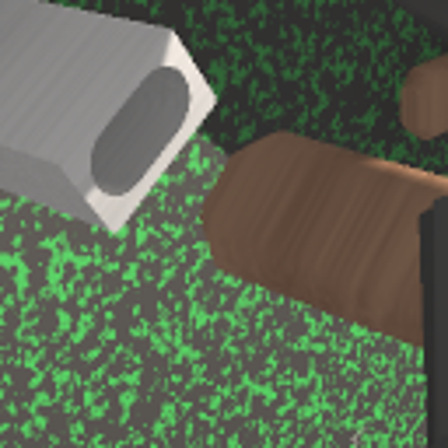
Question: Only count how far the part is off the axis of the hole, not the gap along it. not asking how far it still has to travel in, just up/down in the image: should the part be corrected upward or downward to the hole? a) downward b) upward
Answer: b
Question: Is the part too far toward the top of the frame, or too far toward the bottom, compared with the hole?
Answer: Too far toward the bottom
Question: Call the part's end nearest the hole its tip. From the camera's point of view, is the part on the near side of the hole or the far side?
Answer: The near side.
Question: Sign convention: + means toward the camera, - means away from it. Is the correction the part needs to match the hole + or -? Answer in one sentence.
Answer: The correction is -.
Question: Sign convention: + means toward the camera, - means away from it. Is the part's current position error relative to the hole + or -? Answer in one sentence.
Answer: The error is +.
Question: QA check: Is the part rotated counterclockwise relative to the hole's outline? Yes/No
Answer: Yes
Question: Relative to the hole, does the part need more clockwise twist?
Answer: Yes.
